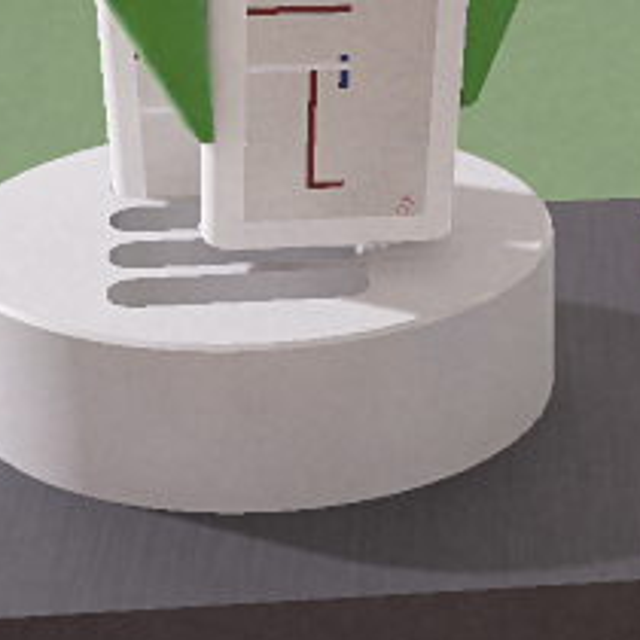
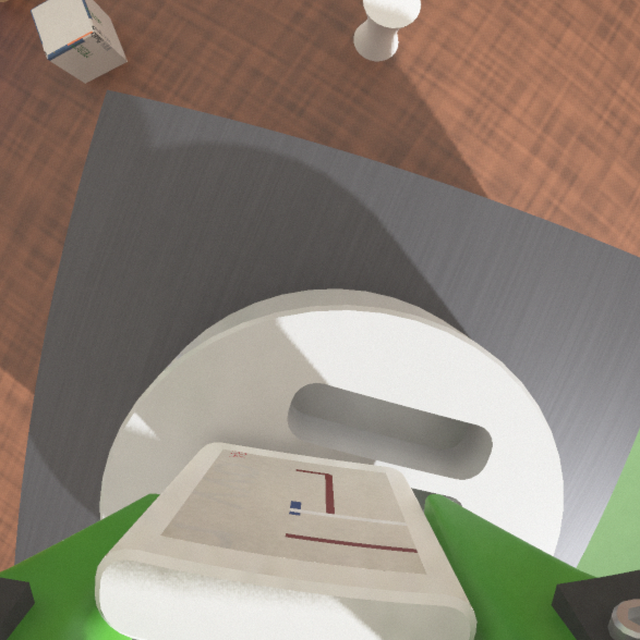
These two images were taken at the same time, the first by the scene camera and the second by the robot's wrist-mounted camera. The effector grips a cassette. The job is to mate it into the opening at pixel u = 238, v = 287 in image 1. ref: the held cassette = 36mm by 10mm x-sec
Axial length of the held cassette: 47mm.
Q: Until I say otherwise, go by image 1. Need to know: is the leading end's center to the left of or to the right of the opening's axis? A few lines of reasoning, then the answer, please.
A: Leading end at (326, 232), opening at (238, 287)
Gap along the axis ≈ 3.1 mm
Pushed straight in, it lands at (327, 252)
Its miss has a component of 90.5 px right
Scale that way ≈ 7.05 px/mm
Offset = 90.5 / 7.05 = 12.8 mm
Answer: Right

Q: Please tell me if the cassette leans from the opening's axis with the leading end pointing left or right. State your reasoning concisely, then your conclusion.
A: Leading end at (326, 232)
30 mm back along its center line: (334, 37)
If it were straight, that would be at (316, 26)
The difference has a component of 17.1 px right
At about 7.29 px/mm, that's 17.1 / 7.29 = 2.3 mm
Its back end leans asin(2.3 / 30) = 4° that way, so its leading end points left
Answer: Left

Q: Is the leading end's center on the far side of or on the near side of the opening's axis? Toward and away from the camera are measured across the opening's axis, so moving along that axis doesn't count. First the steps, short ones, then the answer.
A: Image 1: leading end at (326, 232), opening at (238, 287)
Image 2: leading end at (301, 482), opening at (393, 434)
Let g be the gap along the axis, d the offset away from image 1's camera, and s the offset to the right in image 1
s ≈ 12.8 mm
In image 1 it looks 7.2 mm out along the axis: 0.93 g + 0.38 d - 0.01 s = 7.2
In image 2 it looks -17.4 mm across the axis (right is positive): -0.67 d - 0.74 s = -17.4
Solving: g = 3.0 mm, d = 11.8 mm
Answer: Far side

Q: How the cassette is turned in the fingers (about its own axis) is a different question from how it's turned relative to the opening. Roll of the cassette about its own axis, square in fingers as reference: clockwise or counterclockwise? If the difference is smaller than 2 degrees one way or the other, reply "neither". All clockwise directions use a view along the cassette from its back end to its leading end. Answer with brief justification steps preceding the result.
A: Across its leading end, its midline runs from (206, 238) to (442, 227)
Square in the fingers, that would run from (211, 246) to (437, 218)
So it's rolled about 8° clockwise
Answer: Clockwise

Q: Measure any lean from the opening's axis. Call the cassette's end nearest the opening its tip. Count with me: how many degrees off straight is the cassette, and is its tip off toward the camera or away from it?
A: 8 degrees, away from the camera.

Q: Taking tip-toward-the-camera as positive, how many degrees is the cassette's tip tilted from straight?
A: -8 degrees

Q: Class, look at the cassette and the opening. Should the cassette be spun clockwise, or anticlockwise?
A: clockwise

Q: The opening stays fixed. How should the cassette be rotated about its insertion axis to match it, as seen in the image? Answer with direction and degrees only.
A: clockwise 8 degrees
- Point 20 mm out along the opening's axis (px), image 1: (229, 150)
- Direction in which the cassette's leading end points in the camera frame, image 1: [-0.09, 0.78, 0.62]
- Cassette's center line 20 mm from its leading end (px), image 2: (295, 524)
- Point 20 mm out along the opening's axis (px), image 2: (415, 484)
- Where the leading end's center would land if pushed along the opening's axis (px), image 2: (301, 475)

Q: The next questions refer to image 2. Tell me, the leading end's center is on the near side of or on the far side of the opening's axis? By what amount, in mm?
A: Far side, 4.1 mm
